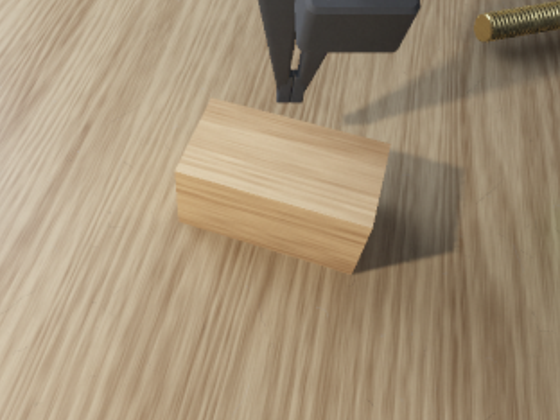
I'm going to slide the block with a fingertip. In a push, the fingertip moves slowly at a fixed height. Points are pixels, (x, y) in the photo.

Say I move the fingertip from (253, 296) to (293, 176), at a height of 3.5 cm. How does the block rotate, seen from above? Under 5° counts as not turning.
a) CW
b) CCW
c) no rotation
b
